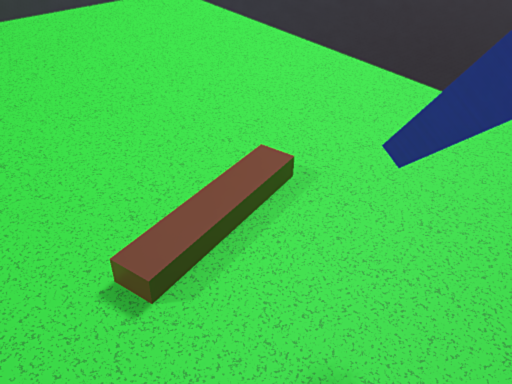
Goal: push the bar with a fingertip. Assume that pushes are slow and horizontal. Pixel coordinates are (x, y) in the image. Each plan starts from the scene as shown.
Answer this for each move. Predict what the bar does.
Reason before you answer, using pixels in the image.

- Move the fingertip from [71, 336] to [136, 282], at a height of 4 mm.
Center of mass: [215, 210]
The line of the push goes through the center of mass.
That leaves almost no lever to turn it.
Answer: It slides along with almost no turn.

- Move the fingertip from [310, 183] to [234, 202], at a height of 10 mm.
Center of mass: [215, 210]
Looking along the push, its line passes 1 mm right of the center of mass.
The fingertip meets that side 58° from head-on, so it slides along it, and the force ends up right of the center of mass.
That turns it counterclockwise.
Answer: It slides, and turns counterclockwise by about 10° (seen from above).
